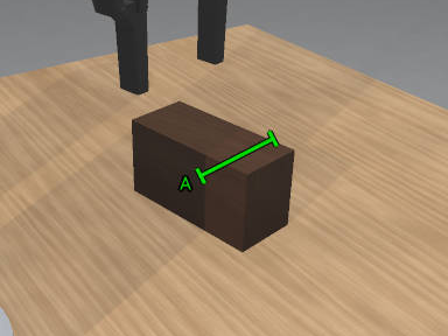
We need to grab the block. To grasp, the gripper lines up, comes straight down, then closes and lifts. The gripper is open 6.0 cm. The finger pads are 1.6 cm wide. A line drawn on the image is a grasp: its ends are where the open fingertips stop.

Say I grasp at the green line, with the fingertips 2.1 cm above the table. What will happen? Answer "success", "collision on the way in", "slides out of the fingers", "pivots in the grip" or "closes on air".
collision on the way in
